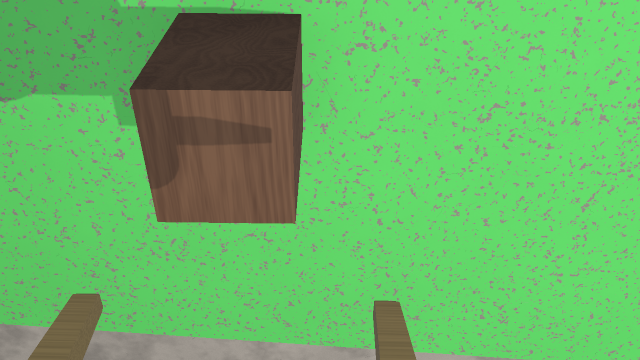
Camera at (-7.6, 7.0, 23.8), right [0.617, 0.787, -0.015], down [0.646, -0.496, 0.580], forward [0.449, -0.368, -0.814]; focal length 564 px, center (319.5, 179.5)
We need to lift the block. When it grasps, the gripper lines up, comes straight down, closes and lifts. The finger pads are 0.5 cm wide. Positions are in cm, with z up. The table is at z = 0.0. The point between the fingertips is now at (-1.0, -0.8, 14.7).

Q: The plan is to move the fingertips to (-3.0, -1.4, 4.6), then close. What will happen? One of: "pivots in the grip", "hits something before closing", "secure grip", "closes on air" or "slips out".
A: secure grip

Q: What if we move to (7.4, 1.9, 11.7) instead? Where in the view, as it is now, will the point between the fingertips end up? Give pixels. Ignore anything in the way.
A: (485, 341)

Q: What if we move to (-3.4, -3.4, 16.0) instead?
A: (64, 336)

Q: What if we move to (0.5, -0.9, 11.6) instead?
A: (284, 250)

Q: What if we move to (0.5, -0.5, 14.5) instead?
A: (288, 322)
